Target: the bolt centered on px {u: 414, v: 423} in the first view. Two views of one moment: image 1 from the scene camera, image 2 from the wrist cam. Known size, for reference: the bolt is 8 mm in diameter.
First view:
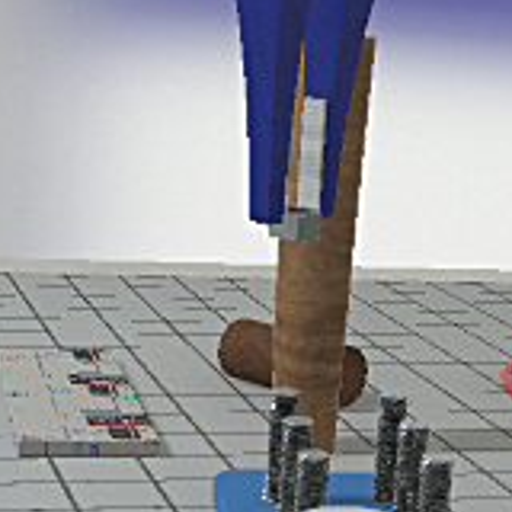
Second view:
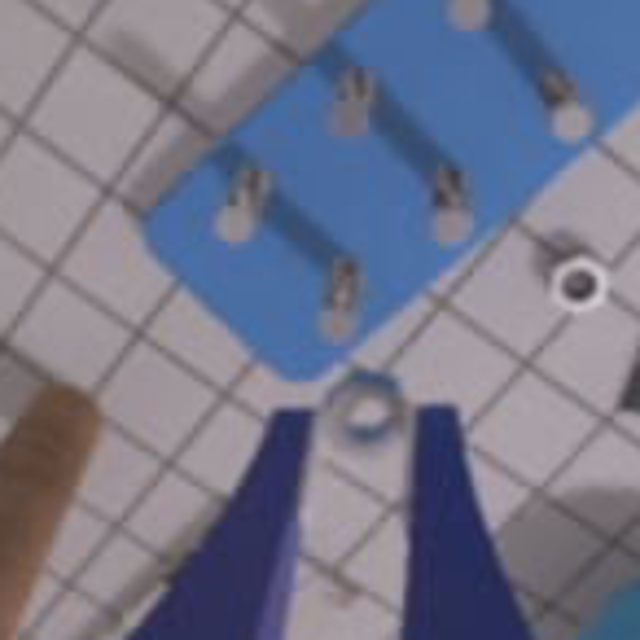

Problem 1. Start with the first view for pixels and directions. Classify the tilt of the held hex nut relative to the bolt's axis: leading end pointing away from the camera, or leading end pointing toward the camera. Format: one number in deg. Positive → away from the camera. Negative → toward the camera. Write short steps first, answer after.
If it were straight, the held hex nut would be seen about 82° from end-on
It's seen about 78° from end-on
Its tail end leans 82 - 78 = 4° toward the camera, so its leading end points away from the camera
So: 4

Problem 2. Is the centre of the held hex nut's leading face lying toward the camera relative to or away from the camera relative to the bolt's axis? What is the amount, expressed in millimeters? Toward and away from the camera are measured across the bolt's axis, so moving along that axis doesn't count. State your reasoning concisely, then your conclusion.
The first view: leading end at x=293, y=236, bolt at x=414, y=423
The second view: leading end at x=366, y=403, bolt at x=347, y=121
Let g be the gap along the axis, d the offset away from the first view's camera, and s the offset to the right in the first view
s ≈ -34.6 mm
In the first view it looks 45.8 mm out along the axis: 0.97 g + 0.24 d + 0.01 s = 45.8
In the second view it looks 14.8 mm across the axis (right is positive): -0.66 d - 0.75 s = 14.8
Solving: g = 43.4 mm, d = 16.9 mm
So: 16.9 mm away
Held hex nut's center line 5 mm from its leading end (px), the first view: x=294, y=217
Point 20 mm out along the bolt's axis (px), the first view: x=420, y=347
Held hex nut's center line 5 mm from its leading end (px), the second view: x=366, y=417
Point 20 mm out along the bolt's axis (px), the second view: x=340, y=149
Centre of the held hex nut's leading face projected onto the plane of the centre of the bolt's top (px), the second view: x=376, y=303
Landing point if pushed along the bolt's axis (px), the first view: x=282, y=398
